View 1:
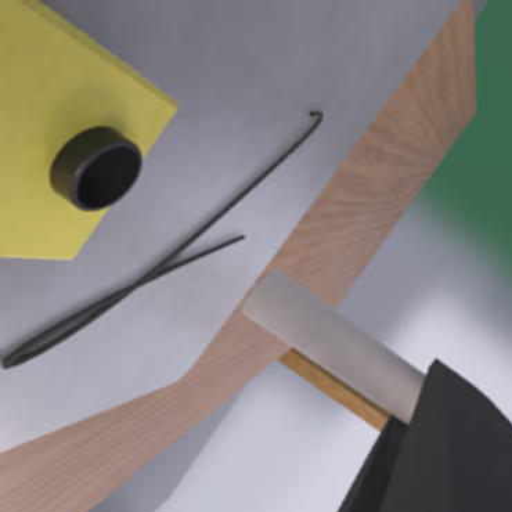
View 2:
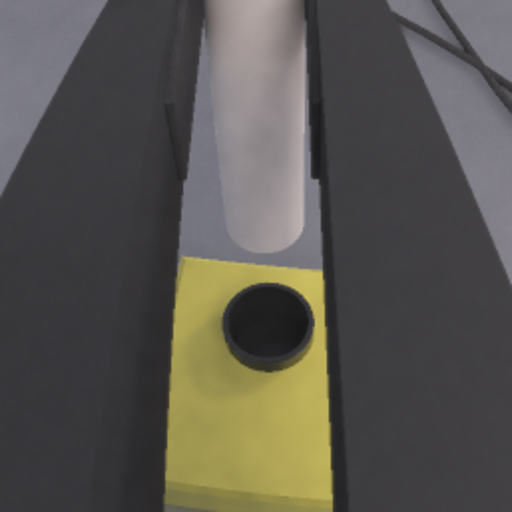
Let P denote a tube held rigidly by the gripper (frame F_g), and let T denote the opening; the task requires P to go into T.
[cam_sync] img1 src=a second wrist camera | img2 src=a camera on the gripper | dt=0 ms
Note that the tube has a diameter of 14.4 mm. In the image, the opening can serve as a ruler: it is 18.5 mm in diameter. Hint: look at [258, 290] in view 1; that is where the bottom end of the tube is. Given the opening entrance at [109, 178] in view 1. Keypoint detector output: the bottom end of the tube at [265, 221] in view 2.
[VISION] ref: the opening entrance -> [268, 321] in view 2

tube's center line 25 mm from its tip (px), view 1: [338, 345]
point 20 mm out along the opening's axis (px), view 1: [179, 227]
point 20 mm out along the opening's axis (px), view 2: [263, 284]
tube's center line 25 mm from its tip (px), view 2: [259, 131]
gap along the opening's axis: 44.4 mm
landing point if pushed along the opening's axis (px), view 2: [274, 317]
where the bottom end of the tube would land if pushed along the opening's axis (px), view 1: [110, 183]
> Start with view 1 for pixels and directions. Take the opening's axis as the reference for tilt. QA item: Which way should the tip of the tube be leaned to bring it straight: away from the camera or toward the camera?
The tip should be leaned 5.1° away from the camera.
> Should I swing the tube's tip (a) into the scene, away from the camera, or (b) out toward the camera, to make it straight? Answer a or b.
a
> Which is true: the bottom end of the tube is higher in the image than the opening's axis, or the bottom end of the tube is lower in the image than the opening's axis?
lower
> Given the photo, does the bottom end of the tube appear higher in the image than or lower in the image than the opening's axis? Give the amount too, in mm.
lower, 1.0 mm
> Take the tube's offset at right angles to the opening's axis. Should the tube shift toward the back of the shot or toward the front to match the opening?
Toward the front
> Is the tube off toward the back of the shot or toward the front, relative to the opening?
Toward the back
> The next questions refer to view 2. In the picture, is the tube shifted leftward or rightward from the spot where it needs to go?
It's shifted rightward.
